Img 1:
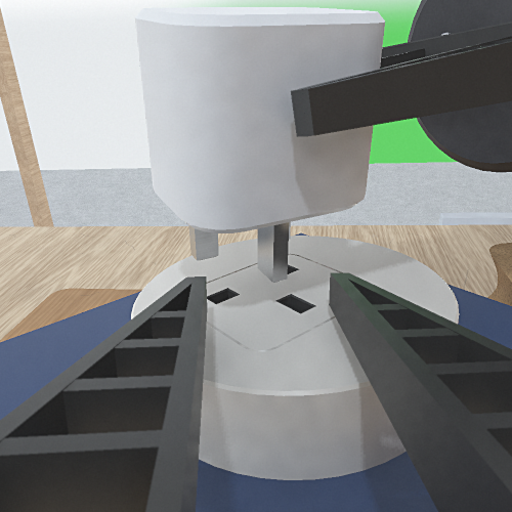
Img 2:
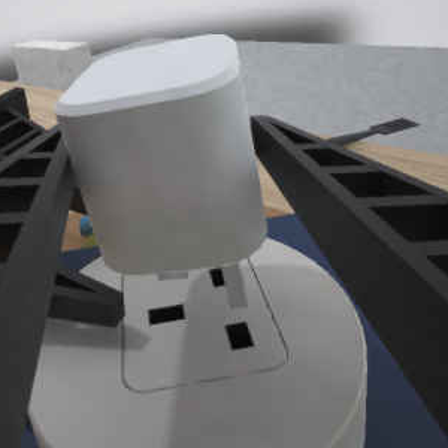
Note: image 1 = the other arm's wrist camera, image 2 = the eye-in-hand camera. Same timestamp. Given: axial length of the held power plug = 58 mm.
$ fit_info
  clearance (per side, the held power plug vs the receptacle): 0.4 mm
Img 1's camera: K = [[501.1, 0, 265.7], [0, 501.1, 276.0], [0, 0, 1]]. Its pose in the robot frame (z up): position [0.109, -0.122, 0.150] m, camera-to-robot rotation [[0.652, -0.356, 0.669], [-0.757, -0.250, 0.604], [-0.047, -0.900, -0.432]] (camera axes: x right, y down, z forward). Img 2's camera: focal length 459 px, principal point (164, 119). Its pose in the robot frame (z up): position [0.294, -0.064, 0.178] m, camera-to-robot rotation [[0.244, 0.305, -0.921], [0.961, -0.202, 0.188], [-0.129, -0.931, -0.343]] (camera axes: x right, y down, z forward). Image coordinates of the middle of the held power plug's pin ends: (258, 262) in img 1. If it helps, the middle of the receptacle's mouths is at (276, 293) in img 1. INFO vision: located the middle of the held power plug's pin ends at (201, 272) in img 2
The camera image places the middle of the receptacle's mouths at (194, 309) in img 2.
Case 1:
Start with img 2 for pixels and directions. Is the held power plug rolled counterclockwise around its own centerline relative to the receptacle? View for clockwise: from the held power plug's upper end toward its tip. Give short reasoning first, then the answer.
Across its tip, its midline runs from (159, 277) to (245, 268)
Matched to the receptacle, that would run from (159, 283) to (243, 262)
So it's rolled about 12° clockwise
So: no

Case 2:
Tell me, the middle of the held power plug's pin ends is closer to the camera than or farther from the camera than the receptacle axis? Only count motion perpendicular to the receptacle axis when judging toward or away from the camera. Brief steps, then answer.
Img 2: tip at (201, 272), receptacle at (194, 309)
Img 1: tip at (258, 262), receptacle at (276, 293)
Let g be the gap along the axis, d the offset away from img 2's camera, and s the offset to the right in img 2
s ≈ 3.3 mm
In img 2 it looks 8.7 mm out along the axis: 0.73 g + 0.68 d - 0.01 s = 8.7
In img 1 it looks 8.4 mm out along the axis: 0.89 g - 0.27 d + 0.38 s = 8.4
Solving: g = 9.0 mm, d = 3.2 mm
So: farther

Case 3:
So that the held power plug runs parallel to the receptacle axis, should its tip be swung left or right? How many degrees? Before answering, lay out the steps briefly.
Tip at (201, 272)
50 mm back along its center line: (159, 98)
If it were straight, that would be at (179, 94)
The difference has a component of 20.4 px left
At about 4.37 px/mm, that's 20.4 / 4.37 = 4.7 mm
Its upper end leans asin(4.7 / 50) = 5° that way, so its tip points right
So: left, 5 degrees

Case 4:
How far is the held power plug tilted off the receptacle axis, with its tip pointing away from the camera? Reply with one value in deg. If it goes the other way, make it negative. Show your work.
If it were straight, the held power plug would be seen about 51° from end-on
It's seen about 51° from end-on
Its upper end leans 51 - 51 = 0°
So: 0

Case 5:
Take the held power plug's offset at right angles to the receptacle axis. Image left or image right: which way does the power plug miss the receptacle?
Image right
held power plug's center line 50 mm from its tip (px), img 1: (258, 54)
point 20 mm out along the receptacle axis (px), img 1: (273, 223)
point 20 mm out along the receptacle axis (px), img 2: (185, 246)
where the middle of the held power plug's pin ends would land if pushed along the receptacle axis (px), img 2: (205, 299)
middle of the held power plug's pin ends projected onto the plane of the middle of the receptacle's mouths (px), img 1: (259, 293)

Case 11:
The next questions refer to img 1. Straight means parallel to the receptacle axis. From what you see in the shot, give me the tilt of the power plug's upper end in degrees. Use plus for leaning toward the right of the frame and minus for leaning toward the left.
3°

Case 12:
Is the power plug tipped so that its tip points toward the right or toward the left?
Its tip points toward the left.

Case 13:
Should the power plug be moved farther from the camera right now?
No

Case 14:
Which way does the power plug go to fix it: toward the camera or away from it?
Toward the camera, 0.9 mm.

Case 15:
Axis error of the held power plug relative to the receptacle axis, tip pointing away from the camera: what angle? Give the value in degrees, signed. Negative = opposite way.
4

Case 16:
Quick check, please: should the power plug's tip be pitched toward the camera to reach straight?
Yes
